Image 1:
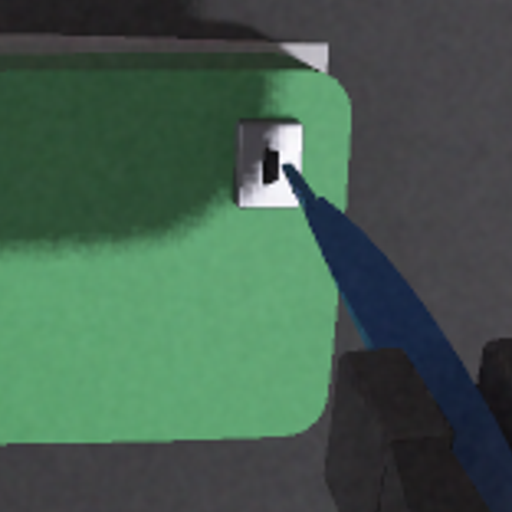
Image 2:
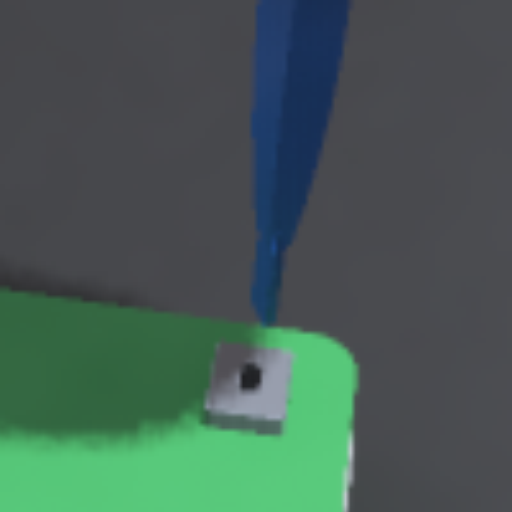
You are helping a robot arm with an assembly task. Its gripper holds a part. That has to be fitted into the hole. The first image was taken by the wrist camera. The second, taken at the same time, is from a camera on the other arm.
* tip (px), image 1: (291, 175)
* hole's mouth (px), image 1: (270, 166)
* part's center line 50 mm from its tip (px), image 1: (402, 343)
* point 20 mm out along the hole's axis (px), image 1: (305, 200)
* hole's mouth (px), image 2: (250, 378)
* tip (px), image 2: (263, 313)
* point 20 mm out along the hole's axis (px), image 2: (266, 260)
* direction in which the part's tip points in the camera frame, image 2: [-0.17, 0.68, 0.72]
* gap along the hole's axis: 10.3 mm
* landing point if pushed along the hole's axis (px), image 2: (255, 372)
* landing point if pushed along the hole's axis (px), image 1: (274, 159)
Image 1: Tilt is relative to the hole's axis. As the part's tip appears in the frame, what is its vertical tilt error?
Tip tilted up
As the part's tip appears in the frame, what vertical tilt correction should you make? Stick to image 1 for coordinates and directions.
Tip tilted down
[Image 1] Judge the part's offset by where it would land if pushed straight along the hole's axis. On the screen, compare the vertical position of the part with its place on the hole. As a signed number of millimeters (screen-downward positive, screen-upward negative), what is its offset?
-1.1 mm
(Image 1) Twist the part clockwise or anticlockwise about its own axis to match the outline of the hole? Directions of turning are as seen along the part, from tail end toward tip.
clockwise
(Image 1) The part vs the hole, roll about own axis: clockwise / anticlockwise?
anticlockwise
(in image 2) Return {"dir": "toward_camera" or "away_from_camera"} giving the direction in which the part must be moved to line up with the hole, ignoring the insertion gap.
{"dir": "toward_camera"}
